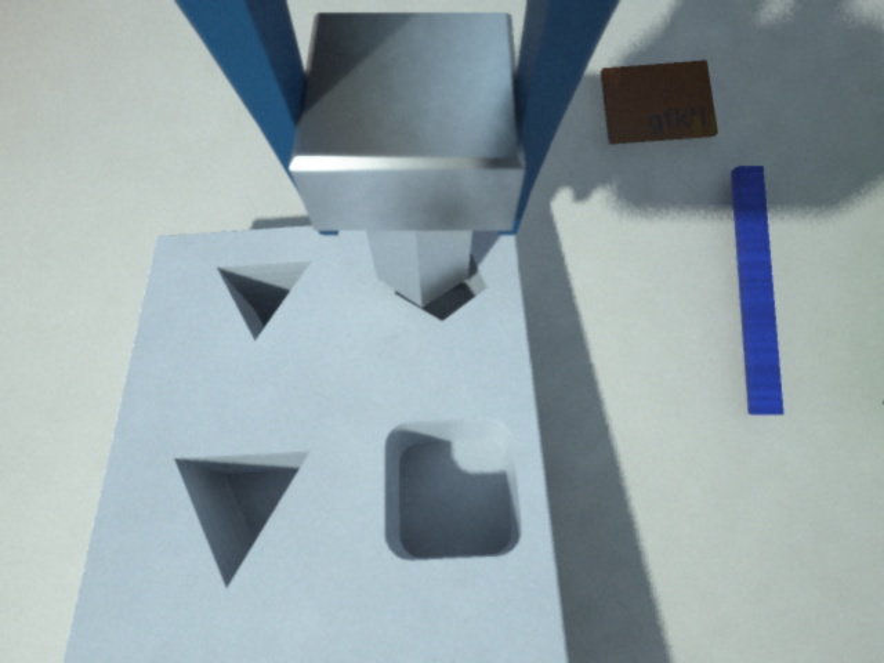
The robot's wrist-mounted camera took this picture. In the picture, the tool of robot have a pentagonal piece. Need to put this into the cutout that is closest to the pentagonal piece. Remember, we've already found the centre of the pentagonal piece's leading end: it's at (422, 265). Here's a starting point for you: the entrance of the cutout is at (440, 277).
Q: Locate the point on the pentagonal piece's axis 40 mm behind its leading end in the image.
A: (413, 124)
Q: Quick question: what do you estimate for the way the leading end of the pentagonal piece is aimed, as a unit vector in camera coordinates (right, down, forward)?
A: [0.00, 0.41, 0.91]
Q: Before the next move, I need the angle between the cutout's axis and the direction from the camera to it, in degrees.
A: 30°
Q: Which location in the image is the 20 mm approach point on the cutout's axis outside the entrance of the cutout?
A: (434, 224)
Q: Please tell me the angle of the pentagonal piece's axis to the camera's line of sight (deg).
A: 32°
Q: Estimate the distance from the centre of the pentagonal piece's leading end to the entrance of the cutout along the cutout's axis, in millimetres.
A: 1.8 mm
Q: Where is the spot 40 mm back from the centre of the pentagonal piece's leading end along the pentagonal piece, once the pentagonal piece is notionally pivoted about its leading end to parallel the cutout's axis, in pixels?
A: (400, 125)
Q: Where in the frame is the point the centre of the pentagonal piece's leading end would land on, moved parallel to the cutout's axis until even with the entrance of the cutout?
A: (423, 269)
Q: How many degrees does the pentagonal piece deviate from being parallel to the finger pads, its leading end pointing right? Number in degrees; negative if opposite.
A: 0
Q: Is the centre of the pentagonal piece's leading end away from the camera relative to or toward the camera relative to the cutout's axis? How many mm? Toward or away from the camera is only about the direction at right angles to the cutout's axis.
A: away, 2.5 mm
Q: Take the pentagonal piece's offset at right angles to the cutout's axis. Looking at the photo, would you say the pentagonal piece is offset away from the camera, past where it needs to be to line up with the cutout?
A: Yes
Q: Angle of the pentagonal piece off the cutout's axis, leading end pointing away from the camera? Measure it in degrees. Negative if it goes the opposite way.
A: 0
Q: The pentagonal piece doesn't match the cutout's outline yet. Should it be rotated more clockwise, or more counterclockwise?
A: It should be rotated more counterclockwise.
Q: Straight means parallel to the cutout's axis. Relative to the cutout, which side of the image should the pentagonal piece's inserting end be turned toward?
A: Right
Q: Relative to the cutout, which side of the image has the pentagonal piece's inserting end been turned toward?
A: Left
